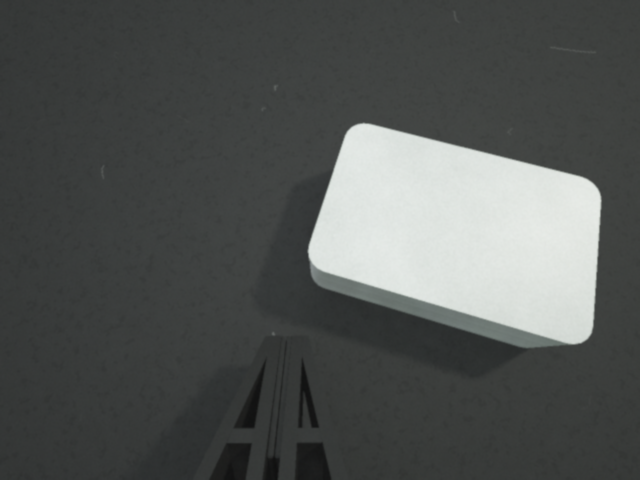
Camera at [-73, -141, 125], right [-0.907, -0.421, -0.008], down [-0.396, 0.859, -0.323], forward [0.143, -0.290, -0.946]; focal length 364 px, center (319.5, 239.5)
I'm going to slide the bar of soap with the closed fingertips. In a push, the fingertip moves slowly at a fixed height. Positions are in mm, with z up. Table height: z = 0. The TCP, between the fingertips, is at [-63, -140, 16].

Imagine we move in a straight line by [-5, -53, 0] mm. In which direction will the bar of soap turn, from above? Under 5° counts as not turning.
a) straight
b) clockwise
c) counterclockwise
b

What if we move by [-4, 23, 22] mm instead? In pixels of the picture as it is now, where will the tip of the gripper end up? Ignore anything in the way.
[249, 459]
